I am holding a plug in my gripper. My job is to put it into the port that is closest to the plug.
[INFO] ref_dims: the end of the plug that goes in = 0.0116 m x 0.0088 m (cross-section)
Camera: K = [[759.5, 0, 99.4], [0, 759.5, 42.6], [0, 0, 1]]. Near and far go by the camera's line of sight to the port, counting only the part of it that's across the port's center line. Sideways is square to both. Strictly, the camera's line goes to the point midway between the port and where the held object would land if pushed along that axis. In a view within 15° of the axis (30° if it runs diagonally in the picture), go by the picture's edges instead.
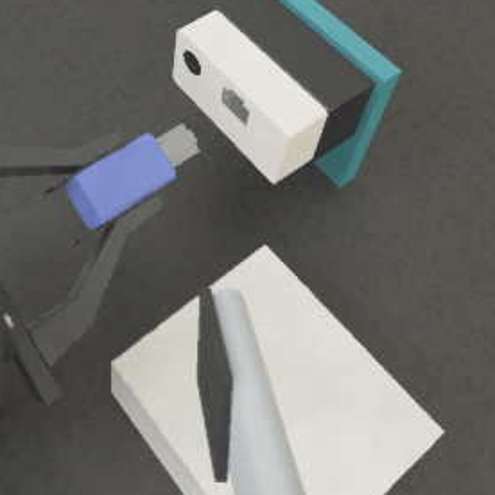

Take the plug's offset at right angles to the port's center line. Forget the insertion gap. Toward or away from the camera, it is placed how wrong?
Too far away from the camera
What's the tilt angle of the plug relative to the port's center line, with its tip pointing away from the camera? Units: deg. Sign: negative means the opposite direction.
10
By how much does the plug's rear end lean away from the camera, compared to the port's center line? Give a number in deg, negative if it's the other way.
-10
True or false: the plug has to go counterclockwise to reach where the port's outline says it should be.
True.
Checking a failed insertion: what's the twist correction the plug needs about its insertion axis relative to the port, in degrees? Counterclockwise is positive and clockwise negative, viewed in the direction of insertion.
25°
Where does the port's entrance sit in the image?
(235, 106)
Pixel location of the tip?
(187, 139)
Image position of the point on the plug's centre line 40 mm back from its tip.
(102, 191)
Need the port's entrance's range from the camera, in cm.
28.3 cm
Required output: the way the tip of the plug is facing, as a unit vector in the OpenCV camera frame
[0.77, -0.37, 0.52]
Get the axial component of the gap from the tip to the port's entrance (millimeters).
20.8 mm
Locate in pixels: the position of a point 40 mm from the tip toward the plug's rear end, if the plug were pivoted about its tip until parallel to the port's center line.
(95, 194)
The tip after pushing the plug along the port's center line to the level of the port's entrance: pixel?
(231, 112)
